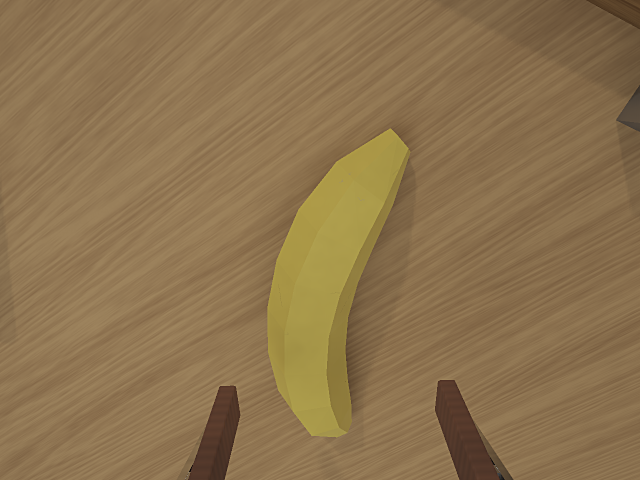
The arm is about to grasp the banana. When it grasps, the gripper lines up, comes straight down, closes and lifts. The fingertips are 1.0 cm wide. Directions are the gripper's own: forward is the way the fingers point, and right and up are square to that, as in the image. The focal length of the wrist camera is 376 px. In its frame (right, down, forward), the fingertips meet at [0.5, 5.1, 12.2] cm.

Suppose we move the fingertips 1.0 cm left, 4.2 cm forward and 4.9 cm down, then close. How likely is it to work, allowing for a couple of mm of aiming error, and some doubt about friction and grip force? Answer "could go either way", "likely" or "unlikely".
likely

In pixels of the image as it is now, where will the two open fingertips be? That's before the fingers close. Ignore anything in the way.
[248, 411] and [382, 407]

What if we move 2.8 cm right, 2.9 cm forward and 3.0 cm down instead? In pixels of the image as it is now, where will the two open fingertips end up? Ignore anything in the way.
[325, 399] and [476, 395]
